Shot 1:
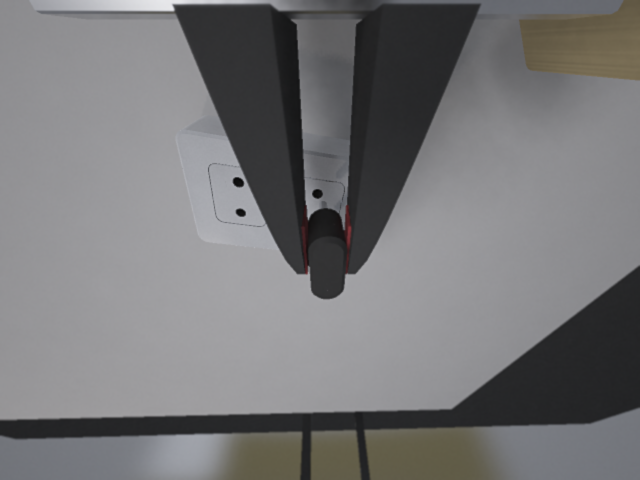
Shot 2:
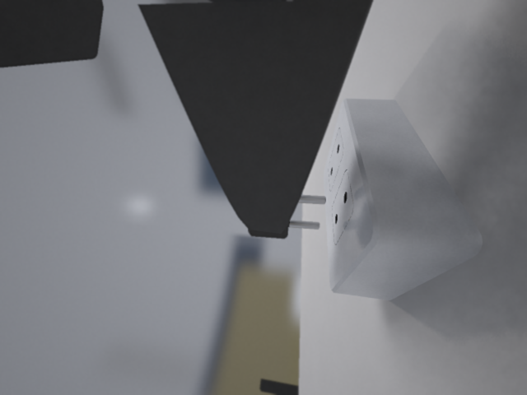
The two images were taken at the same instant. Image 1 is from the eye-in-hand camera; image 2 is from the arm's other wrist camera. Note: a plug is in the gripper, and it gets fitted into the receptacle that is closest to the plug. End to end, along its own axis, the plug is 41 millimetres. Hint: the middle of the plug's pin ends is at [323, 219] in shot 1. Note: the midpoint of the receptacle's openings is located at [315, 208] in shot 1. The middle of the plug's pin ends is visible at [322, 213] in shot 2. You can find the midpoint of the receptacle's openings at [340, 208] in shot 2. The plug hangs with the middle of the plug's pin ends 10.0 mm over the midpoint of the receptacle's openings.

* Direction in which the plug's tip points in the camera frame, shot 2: [0.99, 0.06, -0.09]
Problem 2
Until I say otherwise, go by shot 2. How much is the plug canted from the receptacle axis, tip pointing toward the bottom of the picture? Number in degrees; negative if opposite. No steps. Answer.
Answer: -2
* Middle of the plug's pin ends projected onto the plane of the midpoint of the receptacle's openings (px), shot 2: [341, 215]
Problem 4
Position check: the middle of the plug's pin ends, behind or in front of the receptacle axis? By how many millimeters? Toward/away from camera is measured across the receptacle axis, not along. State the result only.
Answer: In front, 2.9 mm
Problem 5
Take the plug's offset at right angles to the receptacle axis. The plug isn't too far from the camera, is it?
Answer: No, it isn't.
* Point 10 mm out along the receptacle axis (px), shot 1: [314, 218]
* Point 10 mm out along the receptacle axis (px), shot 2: [321, 207]
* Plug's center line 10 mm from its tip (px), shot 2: [303, 212]
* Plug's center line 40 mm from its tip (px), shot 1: [328, 273]
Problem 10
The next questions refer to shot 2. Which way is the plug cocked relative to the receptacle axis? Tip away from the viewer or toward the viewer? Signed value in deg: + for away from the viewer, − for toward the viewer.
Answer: 1
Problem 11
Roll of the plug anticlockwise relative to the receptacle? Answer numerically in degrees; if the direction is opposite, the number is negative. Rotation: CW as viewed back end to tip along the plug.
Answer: 10
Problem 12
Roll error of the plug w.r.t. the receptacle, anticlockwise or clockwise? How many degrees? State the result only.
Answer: Anticlockwise, 10°
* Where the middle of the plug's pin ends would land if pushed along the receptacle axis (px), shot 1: [322, 209]
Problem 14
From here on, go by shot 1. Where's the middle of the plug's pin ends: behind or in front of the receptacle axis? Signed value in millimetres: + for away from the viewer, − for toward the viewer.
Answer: 0.7
